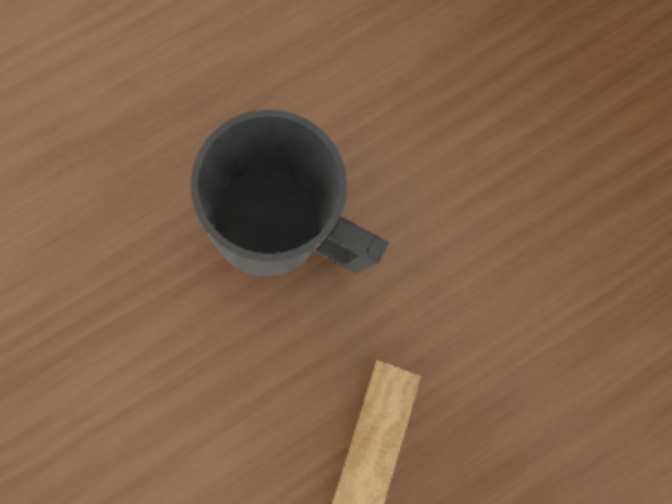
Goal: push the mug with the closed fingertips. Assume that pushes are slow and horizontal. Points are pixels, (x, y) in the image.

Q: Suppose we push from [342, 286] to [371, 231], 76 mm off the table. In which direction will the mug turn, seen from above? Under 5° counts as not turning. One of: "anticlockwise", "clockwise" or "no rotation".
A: anticlockwise

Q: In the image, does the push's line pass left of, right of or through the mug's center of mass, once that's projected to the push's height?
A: Right of it

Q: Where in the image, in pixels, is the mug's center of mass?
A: [276, 212]

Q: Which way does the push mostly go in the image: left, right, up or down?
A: up
